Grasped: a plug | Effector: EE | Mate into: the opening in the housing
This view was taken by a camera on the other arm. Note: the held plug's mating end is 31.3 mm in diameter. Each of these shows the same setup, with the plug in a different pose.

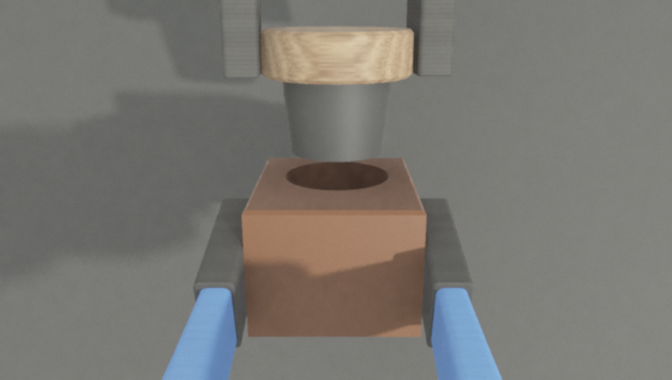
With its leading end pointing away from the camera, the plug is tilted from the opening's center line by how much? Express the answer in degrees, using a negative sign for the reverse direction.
0.0

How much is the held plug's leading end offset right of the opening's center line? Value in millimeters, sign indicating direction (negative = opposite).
0.0

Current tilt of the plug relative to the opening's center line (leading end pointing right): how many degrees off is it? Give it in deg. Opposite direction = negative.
0.0

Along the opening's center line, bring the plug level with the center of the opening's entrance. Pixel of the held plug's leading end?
(337, 174)

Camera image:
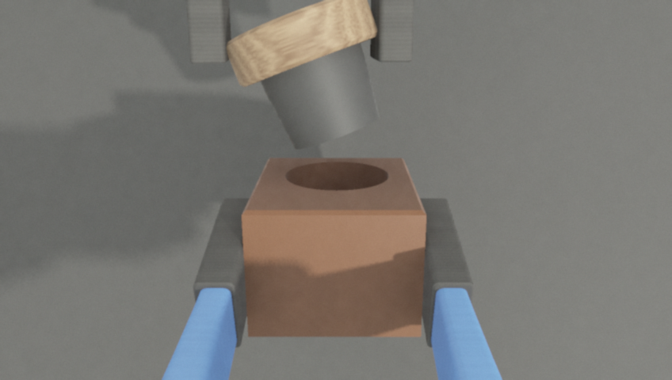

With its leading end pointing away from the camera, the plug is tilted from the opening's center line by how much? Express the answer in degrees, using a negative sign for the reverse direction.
-5.0

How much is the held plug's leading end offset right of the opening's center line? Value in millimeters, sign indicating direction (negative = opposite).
-0.1

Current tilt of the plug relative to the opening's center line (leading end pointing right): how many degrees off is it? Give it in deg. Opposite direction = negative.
20.5

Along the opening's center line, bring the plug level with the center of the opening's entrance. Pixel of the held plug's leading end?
(336, 172)

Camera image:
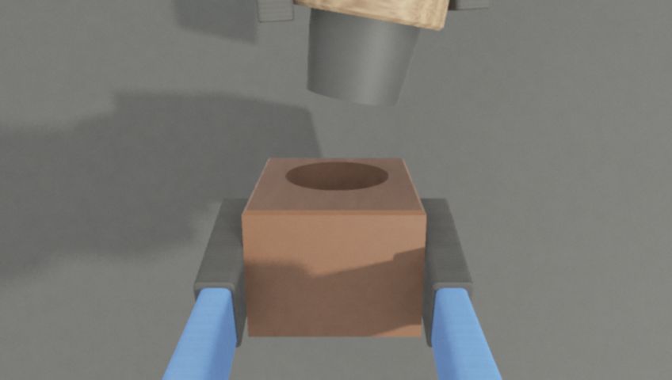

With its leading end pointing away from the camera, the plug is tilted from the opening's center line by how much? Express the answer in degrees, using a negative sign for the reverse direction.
-0.9

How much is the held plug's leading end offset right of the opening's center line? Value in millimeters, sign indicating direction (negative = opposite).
4.5

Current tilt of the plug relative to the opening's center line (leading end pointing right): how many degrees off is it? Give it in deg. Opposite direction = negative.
-9.8

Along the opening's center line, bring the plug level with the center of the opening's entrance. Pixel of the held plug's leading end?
(351, 174)

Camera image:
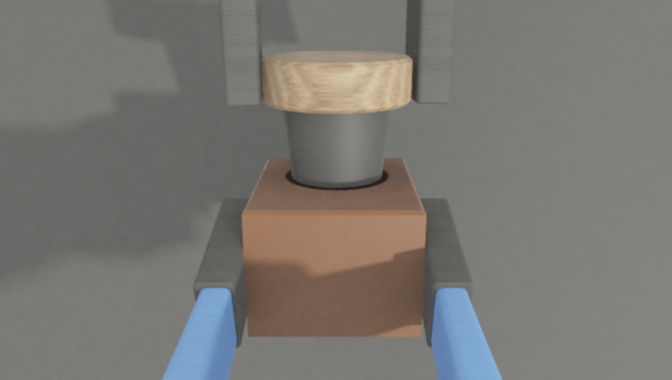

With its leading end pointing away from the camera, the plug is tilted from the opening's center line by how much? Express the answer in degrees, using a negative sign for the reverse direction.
0.0

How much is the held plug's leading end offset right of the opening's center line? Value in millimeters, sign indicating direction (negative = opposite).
0.0

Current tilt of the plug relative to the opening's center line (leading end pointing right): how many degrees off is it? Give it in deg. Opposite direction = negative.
0.0

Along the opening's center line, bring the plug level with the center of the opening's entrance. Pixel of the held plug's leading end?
(337, 174)

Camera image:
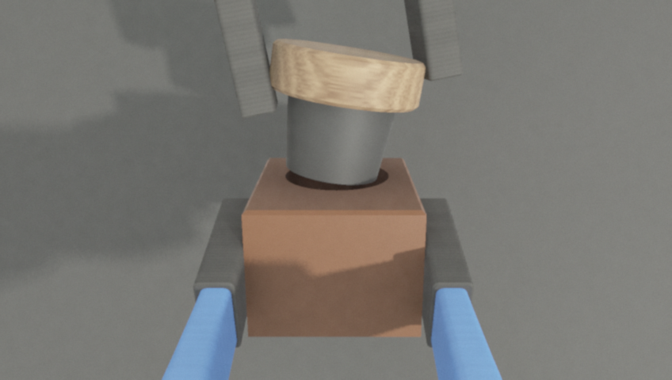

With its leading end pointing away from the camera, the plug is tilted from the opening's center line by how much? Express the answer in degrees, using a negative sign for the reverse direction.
-0.6

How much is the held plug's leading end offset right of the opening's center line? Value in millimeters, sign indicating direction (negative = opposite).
-1.7

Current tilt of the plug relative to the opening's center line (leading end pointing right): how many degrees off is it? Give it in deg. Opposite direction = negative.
-8.9

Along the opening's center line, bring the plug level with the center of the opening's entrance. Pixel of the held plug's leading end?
(331, 177)

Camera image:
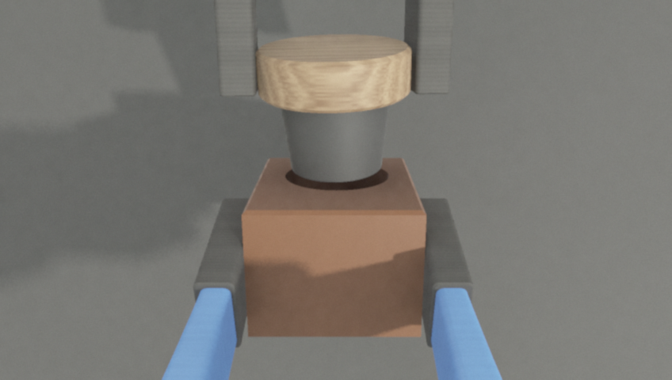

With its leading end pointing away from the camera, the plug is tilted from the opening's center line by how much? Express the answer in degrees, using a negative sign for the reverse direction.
6.6

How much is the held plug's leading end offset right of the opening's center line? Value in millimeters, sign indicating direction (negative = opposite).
-0.1

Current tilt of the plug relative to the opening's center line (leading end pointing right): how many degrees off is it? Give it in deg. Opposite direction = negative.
1.4

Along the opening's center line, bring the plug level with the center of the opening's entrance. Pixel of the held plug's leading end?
(336, 174)

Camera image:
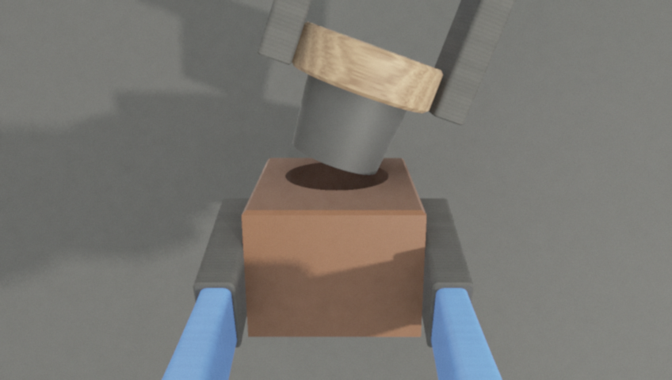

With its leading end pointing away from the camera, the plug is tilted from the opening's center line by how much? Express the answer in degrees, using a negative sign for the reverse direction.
-1.9

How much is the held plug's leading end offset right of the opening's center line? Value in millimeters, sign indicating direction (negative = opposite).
-0.8

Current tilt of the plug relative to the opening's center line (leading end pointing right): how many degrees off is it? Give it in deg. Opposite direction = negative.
-19.5

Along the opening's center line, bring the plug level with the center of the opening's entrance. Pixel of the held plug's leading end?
(334, 171)

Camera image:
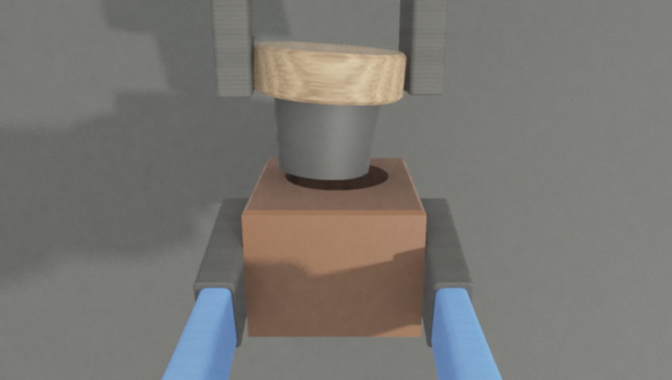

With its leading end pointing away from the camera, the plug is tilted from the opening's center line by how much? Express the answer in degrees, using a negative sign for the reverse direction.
-0.4

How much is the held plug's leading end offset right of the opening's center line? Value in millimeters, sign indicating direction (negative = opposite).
-4.2

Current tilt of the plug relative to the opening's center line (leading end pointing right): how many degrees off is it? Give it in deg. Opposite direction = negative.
-4.0

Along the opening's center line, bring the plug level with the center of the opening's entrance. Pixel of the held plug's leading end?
(323, 175)
